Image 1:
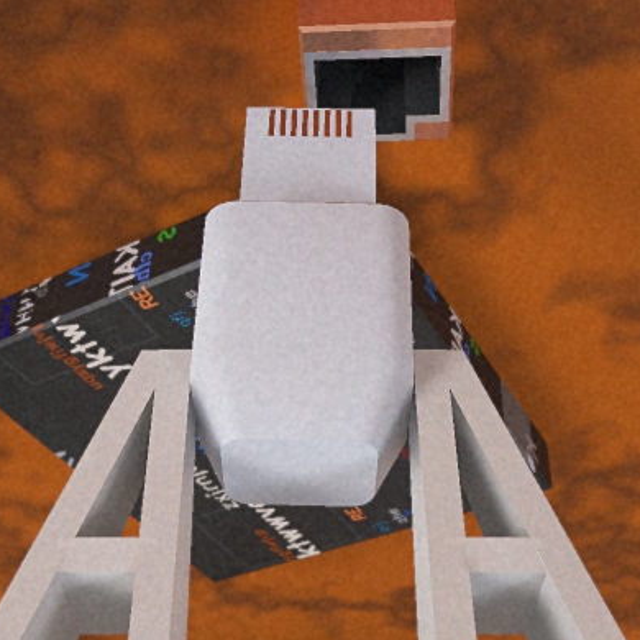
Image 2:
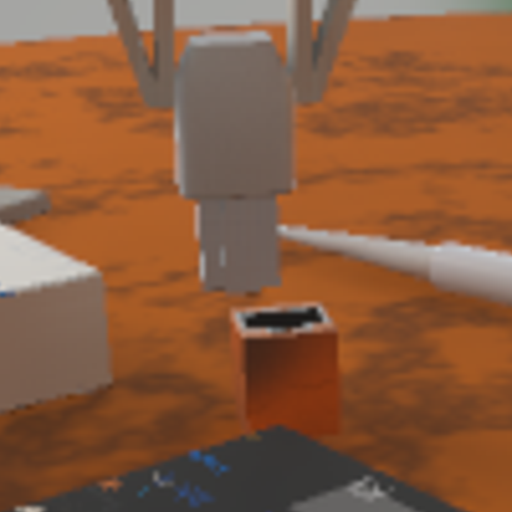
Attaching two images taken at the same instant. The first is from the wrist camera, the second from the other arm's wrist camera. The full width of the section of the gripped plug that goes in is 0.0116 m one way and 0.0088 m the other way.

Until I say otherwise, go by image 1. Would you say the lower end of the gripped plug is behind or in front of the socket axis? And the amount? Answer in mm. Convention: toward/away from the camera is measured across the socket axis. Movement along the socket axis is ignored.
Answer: behind, 0.5 mm
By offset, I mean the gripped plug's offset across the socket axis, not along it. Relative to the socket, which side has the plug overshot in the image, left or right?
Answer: Left
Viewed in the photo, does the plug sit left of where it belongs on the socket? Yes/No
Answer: Yes
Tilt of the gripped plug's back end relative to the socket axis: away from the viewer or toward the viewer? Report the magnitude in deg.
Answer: away, 2°
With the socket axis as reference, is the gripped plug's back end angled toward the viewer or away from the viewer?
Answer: away
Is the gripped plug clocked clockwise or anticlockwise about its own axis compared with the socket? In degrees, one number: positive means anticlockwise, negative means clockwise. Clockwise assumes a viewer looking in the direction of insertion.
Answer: -4
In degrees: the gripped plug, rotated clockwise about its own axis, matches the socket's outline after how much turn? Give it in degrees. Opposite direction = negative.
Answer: -4
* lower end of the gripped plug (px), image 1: (311, 134)
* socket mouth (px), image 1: (377, 87)
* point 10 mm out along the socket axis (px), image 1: (379, 157)
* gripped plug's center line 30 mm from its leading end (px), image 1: (302, 395)
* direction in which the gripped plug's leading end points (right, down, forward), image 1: [0.03, -0.81, 0.59]
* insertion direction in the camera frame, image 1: [0.03, -0.78, 0.62]
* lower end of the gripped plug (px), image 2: (240, 282)
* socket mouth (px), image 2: (282, 318)
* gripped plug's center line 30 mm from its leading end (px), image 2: (231, 87)
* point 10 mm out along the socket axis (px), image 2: (279, 255)
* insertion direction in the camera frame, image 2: [0.01, 0.94, 0.35]
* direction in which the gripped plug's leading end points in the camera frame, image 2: [0.01, 0.92, 0.39]
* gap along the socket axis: 6.3 mm
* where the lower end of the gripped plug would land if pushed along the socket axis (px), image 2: (242, 322)
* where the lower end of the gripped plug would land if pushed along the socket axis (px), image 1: (312, 91)
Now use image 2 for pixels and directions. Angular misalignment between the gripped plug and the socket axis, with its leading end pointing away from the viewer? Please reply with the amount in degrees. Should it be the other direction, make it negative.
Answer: 2
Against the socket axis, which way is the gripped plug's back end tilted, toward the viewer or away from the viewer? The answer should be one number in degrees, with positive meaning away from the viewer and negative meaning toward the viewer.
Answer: -2
